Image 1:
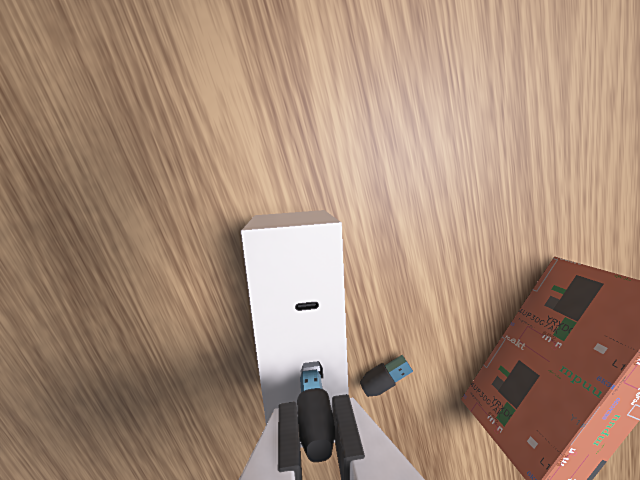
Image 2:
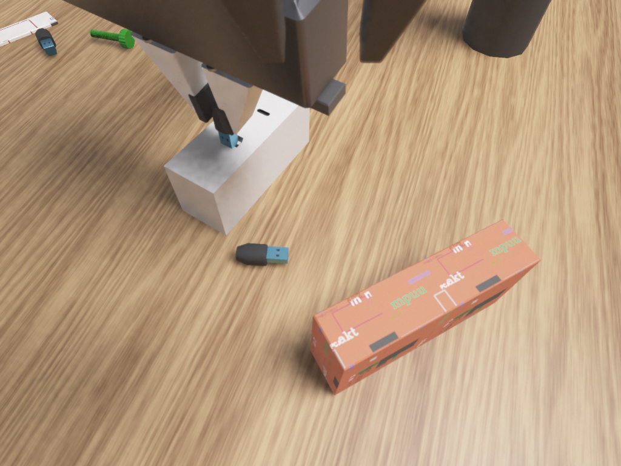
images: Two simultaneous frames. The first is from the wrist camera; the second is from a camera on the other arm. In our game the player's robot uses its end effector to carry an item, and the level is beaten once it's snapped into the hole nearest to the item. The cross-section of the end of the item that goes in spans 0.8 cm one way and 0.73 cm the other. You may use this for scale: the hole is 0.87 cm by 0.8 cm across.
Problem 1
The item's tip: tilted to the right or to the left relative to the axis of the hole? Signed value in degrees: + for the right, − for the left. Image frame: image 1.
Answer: 0

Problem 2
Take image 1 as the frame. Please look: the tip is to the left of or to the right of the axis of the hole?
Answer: Left

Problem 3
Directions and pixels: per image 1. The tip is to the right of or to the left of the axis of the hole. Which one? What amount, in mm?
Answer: 1.0 mm left

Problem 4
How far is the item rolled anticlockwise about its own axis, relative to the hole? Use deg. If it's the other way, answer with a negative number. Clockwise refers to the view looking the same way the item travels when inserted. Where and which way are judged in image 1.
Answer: 0

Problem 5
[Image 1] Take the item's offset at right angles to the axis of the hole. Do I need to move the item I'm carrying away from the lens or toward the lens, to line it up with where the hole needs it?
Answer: I need to move it toward the lens.

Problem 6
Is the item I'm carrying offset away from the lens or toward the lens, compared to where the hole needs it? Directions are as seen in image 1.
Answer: It's offset away from the lens.
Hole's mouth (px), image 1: x=311, y=370
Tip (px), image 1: x=310, y=377
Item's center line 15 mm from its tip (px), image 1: x=314, y=409
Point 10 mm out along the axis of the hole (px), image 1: x=314, y=390
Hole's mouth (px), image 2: x=234, y=140
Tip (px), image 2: x=230, y=142
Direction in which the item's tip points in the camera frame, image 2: [-0.03, 0.53, 0.85]
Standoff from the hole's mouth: 0.2 mm
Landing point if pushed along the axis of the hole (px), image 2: x=230, y=142
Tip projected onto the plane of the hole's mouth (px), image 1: x=310, y=377
